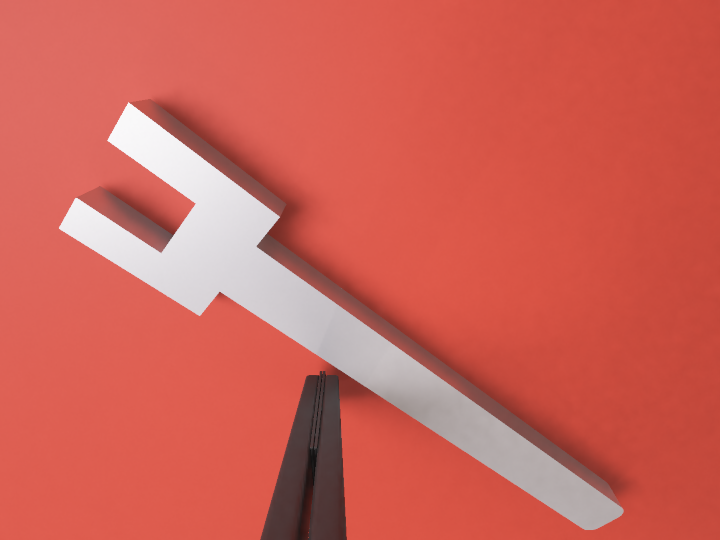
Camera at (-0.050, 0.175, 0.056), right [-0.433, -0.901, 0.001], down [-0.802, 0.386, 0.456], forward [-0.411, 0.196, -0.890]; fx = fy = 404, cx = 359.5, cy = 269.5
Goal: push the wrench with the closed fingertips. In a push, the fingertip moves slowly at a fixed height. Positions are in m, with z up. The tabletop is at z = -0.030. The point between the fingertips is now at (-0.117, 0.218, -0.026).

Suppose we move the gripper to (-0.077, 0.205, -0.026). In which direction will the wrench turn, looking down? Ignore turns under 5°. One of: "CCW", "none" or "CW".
CW

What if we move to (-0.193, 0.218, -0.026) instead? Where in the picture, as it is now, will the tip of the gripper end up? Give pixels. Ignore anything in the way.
(426, 539)
